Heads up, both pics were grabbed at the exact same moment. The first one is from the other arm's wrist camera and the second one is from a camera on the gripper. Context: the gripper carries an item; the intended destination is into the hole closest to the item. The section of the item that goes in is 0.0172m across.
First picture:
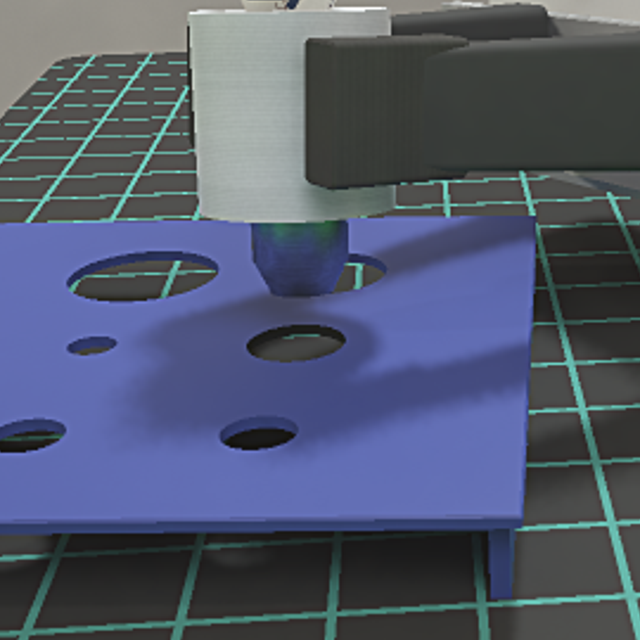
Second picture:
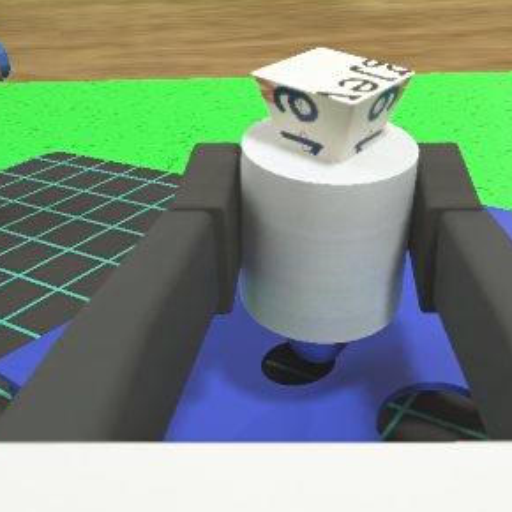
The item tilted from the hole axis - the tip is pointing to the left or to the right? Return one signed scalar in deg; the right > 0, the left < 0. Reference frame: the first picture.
-2
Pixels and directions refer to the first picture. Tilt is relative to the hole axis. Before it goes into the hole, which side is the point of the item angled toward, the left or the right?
It's angled toward the left.
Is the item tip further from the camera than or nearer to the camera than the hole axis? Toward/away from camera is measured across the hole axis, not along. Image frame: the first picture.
further
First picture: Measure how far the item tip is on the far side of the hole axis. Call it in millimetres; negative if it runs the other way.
6.6
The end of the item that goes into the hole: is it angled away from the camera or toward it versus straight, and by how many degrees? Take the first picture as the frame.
Toward the camera, 9°
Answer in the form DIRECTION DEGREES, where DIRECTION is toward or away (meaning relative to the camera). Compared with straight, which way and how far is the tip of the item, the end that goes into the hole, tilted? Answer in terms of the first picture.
toward 9
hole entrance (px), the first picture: [296, 342]
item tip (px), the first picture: [302, 291]
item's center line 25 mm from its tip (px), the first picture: [296, 153]
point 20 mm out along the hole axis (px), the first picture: [287, 236]
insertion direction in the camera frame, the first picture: [0.02, 0.94, 0.33]
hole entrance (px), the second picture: [298, 361]
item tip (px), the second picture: [317, 345]
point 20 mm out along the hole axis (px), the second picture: [291, 286]
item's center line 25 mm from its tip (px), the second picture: [323, 251]
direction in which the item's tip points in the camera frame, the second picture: [-0.06, 0.92, 0.40]
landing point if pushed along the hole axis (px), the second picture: [319, 372]
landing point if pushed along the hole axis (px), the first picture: [305, 328]
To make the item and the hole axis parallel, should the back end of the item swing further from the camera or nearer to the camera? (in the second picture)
further
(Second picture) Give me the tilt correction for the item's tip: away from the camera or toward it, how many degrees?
Toward the camera, 6°
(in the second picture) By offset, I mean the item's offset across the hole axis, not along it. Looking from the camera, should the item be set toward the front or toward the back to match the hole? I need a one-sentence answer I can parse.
It should be set toward the back.
